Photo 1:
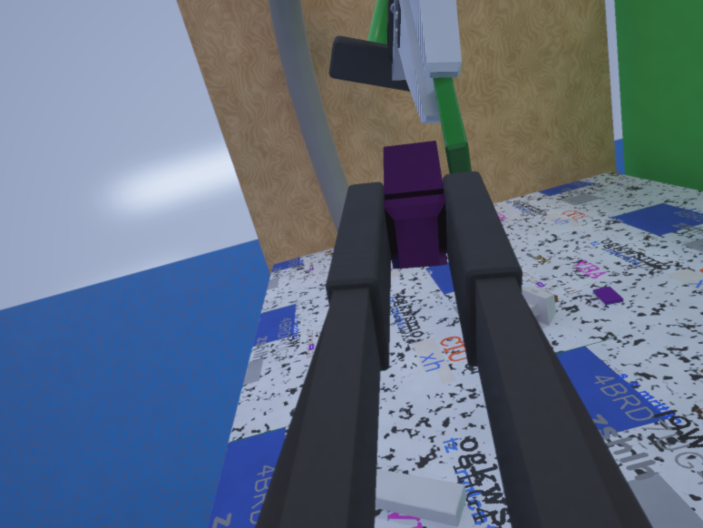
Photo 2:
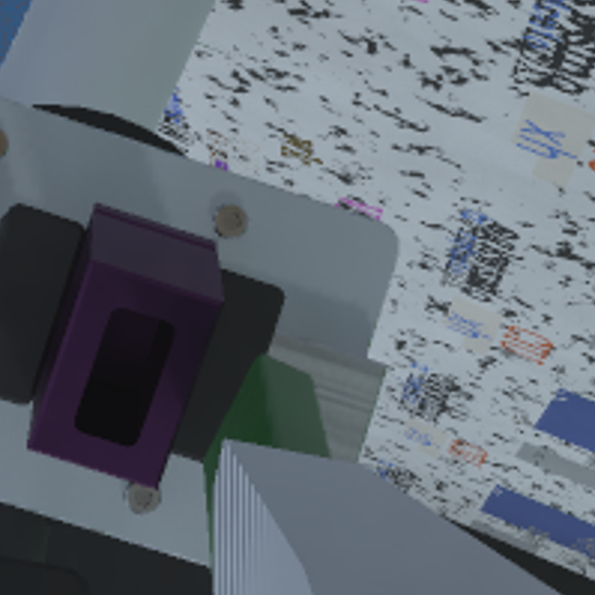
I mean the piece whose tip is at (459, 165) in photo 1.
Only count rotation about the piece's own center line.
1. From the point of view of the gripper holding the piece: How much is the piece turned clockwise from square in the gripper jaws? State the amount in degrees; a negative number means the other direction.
14
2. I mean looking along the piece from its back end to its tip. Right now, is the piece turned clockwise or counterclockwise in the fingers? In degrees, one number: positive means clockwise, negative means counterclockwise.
14
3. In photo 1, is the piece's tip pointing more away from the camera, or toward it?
Toward
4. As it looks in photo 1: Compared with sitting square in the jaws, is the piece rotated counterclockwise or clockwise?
Counterclockwise
